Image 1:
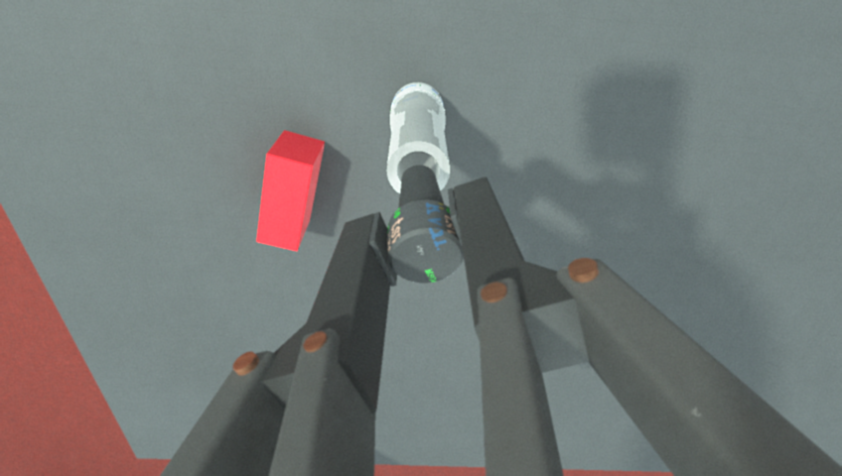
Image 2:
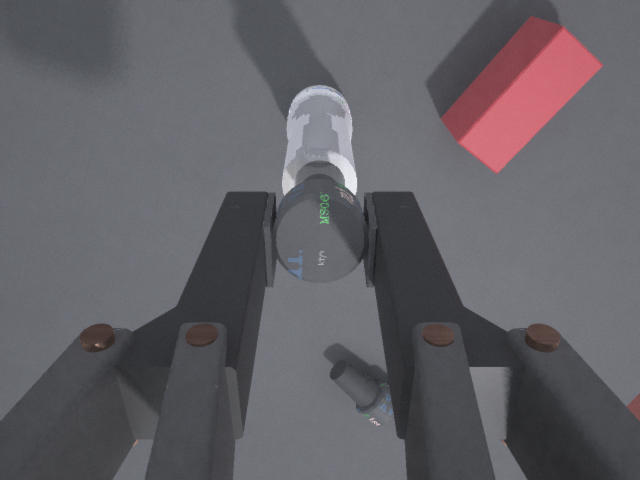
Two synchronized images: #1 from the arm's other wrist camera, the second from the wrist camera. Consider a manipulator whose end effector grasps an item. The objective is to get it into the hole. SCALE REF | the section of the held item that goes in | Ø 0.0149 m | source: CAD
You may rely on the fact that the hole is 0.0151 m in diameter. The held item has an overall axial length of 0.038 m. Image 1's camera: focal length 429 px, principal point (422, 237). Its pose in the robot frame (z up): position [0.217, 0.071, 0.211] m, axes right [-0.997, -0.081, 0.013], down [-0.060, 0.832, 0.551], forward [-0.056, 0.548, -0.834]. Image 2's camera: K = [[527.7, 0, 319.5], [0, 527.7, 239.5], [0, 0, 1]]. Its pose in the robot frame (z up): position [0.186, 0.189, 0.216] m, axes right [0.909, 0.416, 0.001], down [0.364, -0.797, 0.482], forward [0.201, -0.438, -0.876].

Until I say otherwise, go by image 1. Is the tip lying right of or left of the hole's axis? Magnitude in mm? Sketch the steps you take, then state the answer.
Tip at (418, 179), hole at (418, 171)
Gap along the axis ≈ 6.7 mm
Pushed straight in, it lands at (418, 171)
Its miss has a component of 0.1 px right
Scale that way ≈ 2.86 px/mm
Offset = 0.1 / 2.86 = 0.0 mm
Final answer: 0.0 mm
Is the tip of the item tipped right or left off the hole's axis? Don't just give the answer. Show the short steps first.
Tip at (418, 179)
30 mm back along its center line: (424, 239)
If it were straight, that would be at (419, 226)
The difference has a component of 5.0 px right
At about 3.55 px/mm, that's 5.0 / 3.55 = 1.4 mm
Its tail end leans asin(1.4 / 30) = 3° that way, so its tip points left
Final answer: Left
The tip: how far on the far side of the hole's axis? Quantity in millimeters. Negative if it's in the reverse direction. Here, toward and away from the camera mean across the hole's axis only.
0.0
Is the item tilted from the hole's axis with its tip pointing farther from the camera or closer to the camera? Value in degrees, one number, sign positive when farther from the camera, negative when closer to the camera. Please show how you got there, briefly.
If it were straight, the item would be seen about 26° from end-on
It's seen about 34° from end-on
Its tail end leans 34 - 26 = 8° farther from the camera, so its tip points closer to the camera
Final answer: -8
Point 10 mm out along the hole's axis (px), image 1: (418, 184)
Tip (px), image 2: (319, 193)
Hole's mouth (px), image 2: (319, 184)
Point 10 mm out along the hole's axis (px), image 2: (319, 198)
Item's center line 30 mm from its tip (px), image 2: (319, 228)
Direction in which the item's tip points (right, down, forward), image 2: [0.00, -0.34, 0.94]
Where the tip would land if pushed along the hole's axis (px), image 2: (319, 184)
